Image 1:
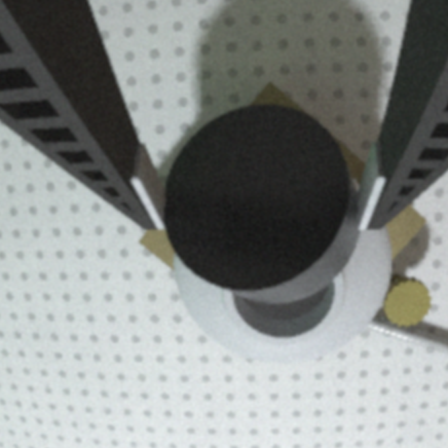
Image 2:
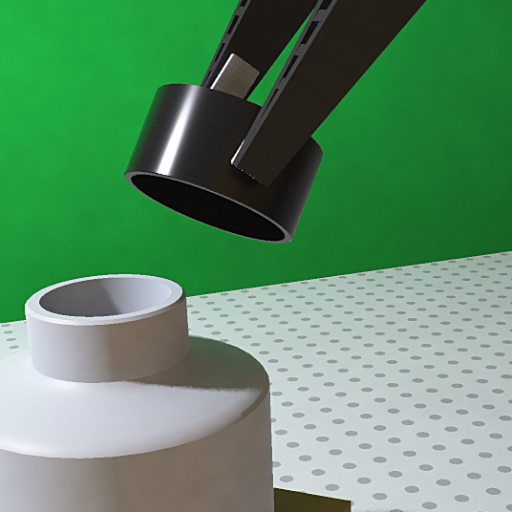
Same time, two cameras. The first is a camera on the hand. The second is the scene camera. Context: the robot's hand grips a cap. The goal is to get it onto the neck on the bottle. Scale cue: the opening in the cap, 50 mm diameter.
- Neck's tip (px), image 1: (283, 291)
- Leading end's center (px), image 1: (277, 219)
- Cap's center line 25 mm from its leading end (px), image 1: (253, 194)
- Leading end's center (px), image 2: (208, 209)
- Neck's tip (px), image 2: (105, 295)
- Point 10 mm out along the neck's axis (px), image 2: (102, 263)
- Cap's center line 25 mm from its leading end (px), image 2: (236, 133)
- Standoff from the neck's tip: 22.6 mm
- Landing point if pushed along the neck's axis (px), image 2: (211, 280)
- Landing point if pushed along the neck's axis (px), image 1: (277, 205)
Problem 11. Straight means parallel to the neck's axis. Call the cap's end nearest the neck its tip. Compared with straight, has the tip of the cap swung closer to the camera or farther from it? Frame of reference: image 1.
farther
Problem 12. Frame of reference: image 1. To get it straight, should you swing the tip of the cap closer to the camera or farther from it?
closer
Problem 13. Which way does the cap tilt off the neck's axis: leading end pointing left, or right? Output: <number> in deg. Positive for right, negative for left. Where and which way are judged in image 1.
15
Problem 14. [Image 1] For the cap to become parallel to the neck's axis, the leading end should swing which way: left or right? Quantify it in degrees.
Left, 15°
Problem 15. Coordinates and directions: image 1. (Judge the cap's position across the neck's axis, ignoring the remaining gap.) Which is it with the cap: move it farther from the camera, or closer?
Move it farther from the camera, 33.8 mm.
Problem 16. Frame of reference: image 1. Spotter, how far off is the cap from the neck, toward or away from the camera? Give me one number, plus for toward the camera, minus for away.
+33.8 mm
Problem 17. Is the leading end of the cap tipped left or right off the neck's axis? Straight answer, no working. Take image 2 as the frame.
Left
